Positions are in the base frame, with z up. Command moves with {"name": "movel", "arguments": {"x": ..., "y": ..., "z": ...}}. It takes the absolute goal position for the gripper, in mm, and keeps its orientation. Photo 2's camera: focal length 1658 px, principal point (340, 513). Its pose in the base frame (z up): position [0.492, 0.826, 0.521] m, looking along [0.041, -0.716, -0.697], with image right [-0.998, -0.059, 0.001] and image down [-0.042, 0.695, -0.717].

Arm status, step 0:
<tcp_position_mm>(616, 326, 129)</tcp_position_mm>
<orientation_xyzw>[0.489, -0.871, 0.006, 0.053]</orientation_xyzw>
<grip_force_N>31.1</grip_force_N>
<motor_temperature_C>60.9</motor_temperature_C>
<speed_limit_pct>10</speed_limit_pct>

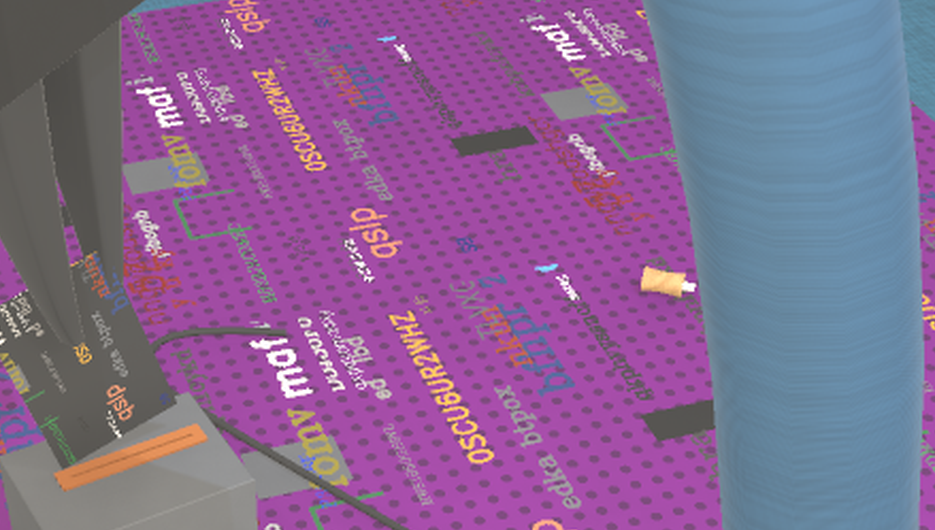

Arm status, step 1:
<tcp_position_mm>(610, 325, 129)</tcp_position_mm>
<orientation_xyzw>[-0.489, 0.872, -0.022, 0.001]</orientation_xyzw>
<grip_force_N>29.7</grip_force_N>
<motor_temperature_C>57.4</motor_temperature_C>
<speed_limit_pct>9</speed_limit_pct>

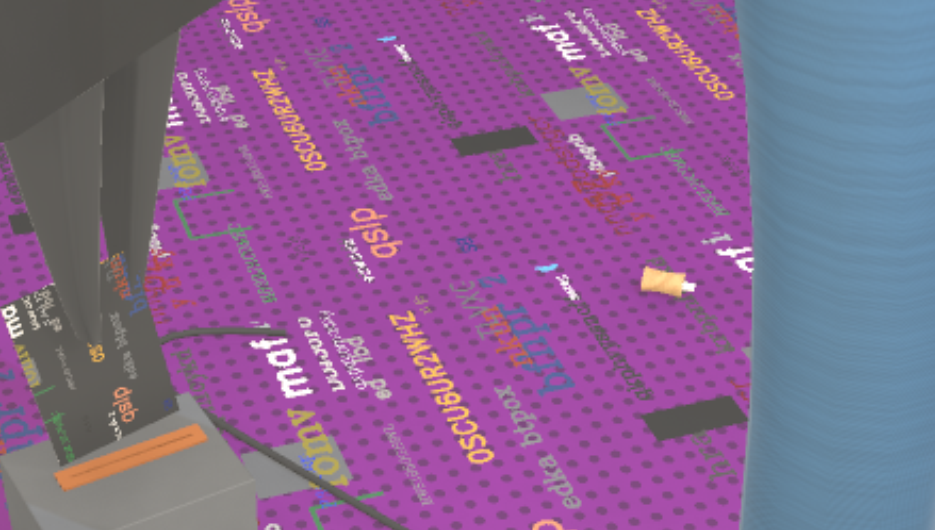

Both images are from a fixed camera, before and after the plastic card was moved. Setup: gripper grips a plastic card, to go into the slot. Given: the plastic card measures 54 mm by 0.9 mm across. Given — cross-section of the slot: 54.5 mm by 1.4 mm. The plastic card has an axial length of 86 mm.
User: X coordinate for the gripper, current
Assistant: 610 mm
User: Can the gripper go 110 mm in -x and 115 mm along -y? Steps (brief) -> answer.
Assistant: Now at (610, 325, 129)
Move by (-110, -115, 0)
x: 610 - 110 = 500
y: 325 - 115 = 210
z: 129 + 0 = 129
=> {"name": "movel", "arguments": {"x": 500, "y": 210, "z": 129}}
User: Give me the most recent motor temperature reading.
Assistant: 57.4 C
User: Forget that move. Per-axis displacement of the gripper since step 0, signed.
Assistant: (-6, -1, 0)
